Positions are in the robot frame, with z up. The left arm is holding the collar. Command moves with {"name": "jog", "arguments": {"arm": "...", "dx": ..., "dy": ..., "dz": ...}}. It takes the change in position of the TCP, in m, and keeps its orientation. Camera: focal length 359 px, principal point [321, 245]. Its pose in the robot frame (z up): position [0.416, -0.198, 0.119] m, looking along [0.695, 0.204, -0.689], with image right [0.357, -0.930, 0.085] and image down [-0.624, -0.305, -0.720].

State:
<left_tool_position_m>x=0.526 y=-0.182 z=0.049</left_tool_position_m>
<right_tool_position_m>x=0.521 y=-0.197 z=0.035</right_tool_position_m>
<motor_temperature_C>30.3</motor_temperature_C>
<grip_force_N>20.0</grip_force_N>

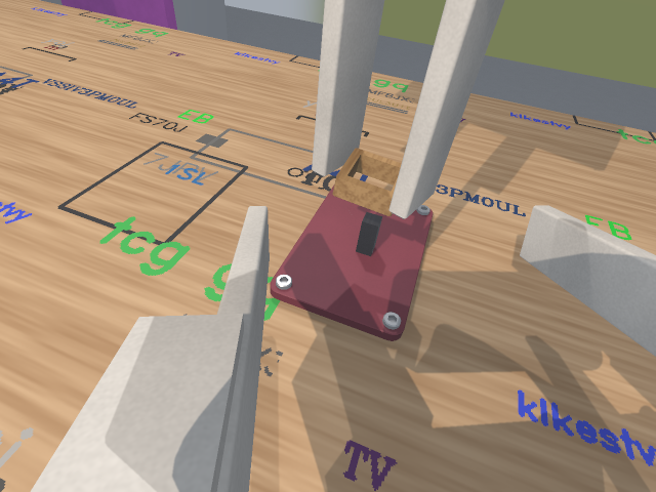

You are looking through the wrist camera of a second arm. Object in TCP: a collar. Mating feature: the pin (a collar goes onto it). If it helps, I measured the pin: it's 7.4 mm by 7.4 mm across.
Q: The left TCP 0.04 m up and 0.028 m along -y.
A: {"name": "jog", "arguments": {"arm": "left", "dx": 0.000, "dy": -0.028, "dz": 0.040}}
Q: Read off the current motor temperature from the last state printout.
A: 30.3 C
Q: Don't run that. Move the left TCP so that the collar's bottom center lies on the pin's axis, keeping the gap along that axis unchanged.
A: {"name": "jog", "arguments": {"arm": "left", "dx": 0.012, "dy": -0.002, "dz": 0.000}}
